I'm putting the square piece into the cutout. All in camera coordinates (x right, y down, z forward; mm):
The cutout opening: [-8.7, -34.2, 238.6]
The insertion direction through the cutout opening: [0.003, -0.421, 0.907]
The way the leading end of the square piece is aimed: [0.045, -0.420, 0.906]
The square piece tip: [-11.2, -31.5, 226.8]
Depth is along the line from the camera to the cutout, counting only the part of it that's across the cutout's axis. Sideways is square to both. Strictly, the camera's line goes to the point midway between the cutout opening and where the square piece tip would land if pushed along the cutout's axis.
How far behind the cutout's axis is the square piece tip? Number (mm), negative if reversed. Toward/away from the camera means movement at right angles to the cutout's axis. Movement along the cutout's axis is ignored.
-2.1

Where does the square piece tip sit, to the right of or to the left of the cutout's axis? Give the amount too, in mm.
2.9 mm left

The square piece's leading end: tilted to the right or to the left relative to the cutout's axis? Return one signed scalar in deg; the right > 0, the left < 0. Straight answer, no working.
2
